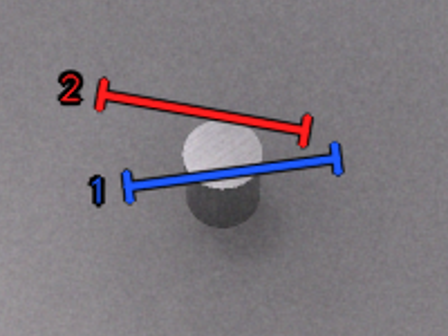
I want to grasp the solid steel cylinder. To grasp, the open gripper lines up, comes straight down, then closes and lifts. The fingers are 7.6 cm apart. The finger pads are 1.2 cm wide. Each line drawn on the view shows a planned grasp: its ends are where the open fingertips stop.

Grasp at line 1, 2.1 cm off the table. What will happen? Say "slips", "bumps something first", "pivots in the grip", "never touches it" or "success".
success
